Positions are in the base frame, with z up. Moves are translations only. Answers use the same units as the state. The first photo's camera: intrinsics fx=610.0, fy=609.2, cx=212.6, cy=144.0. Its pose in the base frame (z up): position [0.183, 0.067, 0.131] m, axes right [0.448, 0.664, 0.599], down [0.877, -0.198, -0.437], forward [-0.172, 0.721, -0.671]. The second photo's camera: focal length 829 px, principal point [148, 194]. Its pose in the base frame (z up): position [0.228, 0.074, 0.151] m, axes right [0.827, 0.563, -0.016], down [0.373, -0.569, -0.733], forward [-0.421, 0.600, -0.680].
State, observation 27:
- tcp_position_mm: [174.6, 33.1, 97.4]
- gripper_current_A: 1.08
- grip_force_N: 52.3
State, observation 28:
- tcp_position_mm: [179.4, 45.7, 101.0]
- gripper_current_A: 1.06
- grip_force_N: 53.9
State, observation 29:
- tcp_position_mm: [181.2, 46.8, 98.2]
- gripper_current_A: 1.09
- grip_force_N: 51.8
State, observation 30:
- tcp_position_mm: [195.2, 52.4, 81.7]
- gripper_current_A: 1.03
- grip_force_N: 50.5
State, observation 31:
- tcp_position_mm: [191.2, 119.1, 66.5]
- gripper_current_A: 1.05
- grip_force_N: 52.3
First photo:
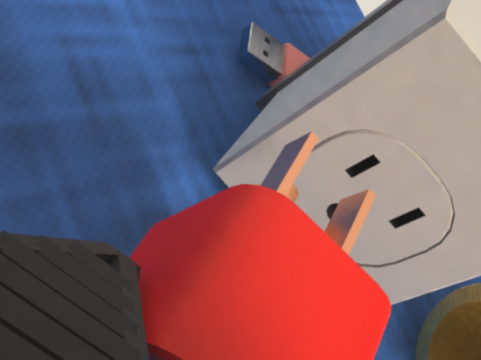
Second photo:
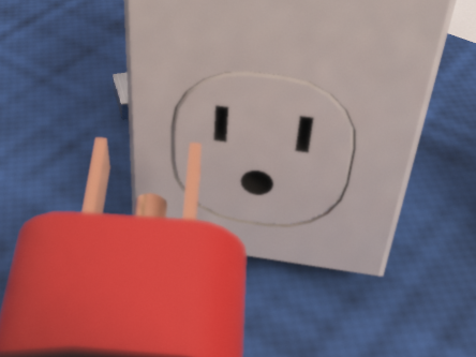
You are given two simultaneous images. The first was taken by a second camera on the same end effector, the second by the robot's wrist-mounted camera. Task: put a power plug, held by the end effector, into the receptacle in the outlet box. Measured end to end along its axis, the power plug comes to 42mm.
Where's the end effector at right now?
[191.2, 119.1, 66.5]
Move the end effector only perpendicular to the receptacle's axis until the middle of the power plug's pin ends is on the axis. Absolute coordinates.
[204.4, 124.2, 60.6]
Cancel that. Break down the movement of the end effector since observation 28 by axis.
[11.8, 73.4, -34.5]
